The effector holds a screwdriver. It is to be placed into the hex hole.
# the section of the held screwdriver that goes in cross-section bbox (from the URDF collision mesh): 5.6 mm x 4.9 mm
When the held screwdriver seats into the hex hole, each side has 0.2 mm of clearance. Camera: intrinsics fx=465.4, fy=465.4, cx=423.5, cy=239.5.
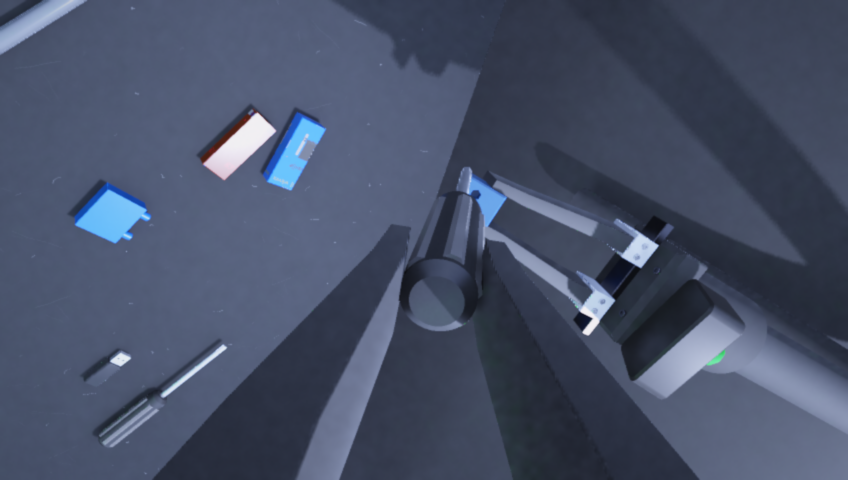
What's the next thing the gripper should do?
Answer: Swing the screwdriver's rear end 6° right and 2° up in the image, pivoting on its tip. Move the screwdriver 5 mm right and 14 mm down in the image. Then guide it straight in.

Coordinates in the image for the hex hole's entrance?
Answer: (475,194)

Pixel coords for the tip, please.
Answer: (466,171)

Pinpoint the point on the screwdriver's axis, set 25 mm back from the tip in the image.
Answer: (464,181)

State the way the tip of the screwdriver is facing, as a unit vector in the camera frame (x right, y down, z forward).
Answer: [0.13, -0.33, 0.93]

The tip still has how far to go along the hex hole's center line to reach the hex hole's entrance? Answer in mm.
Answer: Hard to tell when looking along the axis: roughly 0 to 23 mm. A side view would help.

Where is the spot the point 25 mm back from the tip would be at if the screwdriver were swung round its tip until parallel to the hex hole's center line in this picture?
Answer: (469,179)

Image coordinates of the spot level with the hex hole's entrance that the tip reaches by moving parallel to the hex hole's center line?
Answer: (466,170)
